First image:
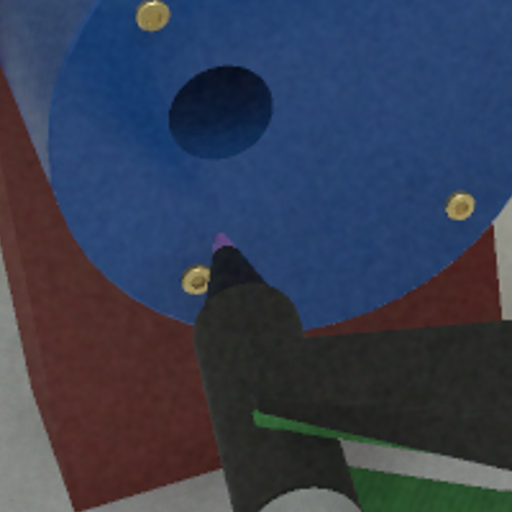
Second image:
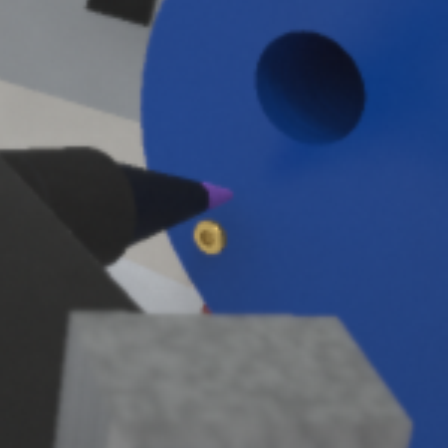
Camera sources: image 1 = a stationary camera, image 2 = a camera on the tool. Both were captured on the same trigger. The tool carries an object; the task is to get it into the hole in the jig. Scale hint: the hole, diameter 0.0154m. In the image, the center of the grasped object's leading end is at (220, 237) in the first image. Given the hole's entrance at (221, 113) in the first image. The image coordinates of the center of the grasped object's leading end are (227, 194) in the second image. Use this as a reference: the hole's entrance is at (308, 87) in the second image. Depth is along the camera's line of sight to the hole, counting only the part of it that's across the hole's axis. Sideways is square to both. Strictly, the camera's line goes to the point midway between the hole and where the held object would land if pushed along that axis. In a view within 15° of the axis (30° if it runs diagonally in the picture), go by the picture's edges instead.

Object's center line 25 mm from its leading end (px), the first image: (243, 318)
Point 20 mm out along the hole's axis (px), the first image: (258, 181)
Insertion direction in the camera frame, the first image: [-0.40, -0.43, 0.81]
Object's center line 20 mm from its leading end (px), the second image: (134, 203)
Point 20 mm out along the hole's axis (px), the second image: (230, 113)
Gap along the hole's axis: 6.2 mm
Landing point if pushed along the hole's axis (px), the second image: (250, 185)
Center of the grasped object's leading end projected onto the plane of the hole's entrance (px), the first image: (209, 215)

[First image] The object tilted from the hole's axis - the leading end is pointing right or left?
Right

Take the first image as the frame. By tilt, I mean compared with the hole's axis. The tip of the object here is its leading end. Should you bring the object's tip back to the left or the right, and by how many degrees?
The left, 5°

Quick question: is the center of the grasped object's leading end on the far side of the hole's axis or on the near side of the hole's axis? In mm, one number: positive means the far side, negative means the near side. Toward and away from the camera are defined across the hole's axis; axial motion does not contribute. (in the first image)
14.9

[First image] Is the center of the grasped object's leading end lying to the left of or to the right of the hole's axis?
Left

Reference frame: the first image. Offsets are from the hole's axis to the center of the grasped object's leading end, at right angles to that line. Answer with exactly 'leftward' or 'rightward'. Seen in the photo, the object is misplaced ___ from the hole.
leftward

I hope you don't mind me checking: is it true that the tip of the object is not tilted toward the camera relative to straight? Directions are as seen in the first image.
Yes

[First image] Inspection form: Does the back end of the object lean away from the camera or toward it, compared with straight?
The back end leans 8° toward the camera.
